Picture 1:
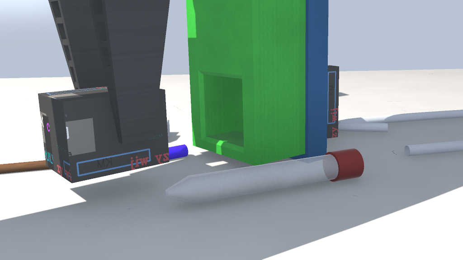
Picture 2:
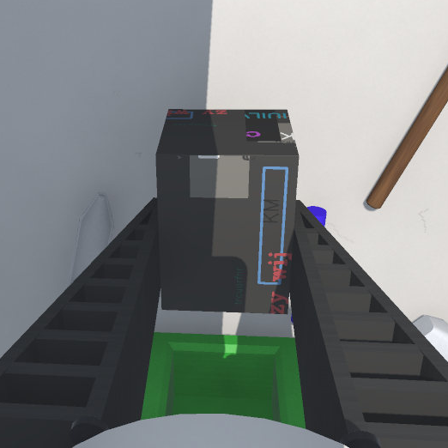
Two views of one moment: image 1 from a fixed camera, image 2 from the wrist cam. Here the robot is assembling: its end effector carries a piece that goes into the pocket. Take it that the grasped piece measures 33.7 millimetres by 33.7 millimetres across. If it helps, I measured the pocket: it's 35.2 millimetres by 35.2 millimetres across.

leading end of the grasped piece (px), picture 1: (149, 121)
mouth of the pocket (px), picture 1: (220, 110)
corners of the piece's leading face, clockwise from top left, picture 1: (131, 83), (165, 89), (169, 162), (136, 148)
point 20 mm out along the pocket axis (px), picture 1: (187, 115)
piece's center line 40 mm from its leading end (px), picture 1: (67, 134)
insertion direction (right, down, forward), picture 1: [0.80, -0.15, 0.58]
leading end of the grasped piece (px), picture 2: (224, 276)
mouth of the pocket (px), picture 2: (222, 384)
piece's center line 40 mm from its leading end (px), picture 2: (226, 150)
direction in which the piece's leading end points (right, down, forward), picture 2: [0.03, 0.90, 0.44]
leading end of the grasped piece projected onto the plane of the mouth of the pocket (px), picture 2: (222, 384)
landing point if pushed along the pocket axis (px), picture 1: (220, 110)
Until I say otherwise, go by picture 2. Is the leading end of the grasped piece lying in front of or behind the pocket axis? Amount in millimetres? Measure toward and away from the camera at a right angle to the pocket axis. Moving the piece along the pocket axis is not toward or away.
0.0 mm
